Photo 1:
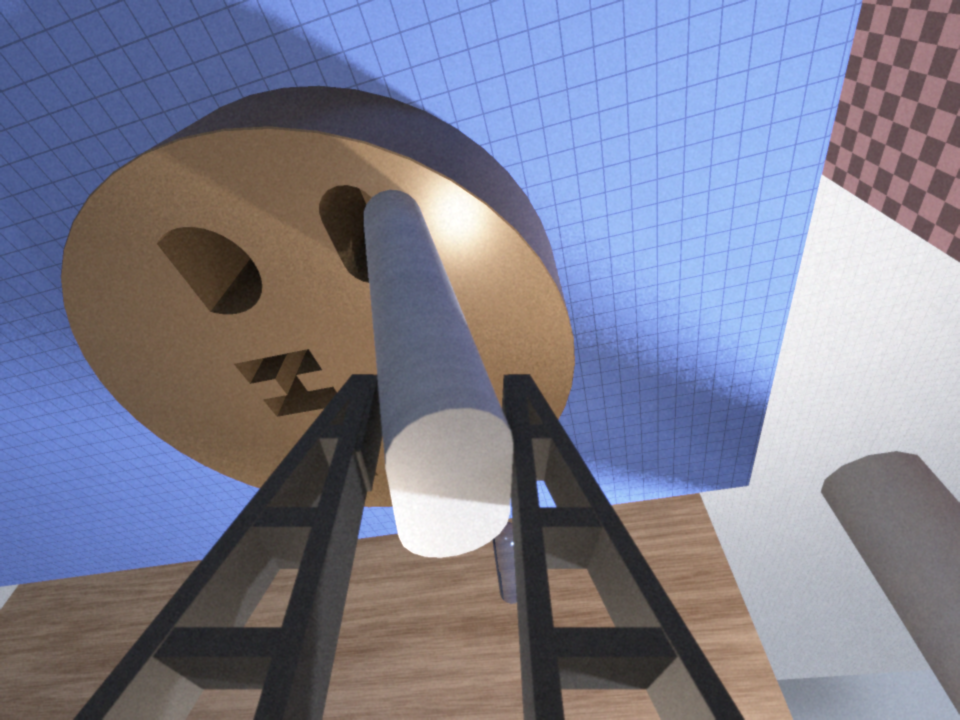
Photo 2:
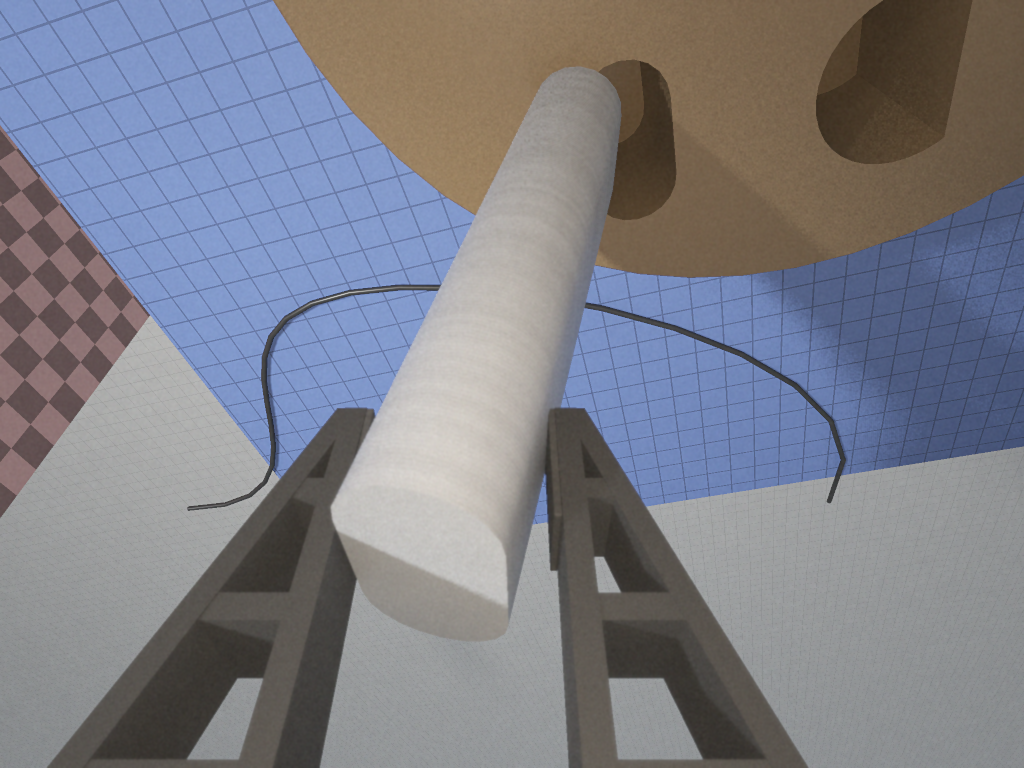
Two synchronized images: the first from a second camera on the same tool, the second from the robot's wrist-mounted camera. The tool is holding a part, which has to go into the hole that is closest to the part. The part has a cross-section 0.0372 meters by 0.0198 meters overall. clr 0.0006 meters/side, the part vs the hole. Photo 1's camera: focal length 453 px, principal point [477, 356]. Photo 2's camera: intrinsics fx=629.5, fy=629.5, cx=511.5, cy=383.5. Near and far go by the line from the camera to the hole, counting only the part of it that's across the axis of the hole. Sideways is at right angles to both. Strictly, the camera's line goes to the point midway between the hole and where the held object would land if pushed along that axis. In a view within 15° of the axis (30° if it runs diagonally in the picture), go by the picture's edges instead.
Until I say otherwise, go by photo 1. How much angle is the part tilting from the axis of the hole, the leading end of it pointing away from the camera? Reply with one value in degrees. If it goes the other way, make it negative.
+11

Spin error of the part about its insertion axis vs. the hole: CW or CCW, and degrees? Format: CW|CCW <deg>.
CW 14
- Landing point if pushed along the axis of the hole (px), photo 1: [397, 239]
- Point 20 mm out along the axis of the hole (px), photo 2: [641, 182]
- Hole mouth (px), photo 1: [360, 238]
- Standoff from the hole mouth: 3.4 mm
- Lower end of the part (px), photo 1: [396, 243]
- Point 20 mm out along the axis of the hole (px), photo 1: [348, 266]

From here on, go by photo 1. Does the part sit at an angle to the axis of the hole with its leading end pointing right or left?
Left

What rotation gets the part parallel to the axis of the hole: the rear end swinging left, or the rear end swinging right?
Left
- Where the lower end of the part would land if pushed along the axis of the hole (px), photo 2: [573, 144]
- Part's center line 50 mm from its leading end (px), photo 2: [529, 279]
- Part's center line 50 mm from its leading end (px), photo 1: [412, 314]
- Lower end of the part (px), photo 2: [574, 150]
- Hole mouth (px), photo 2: [628, 146]
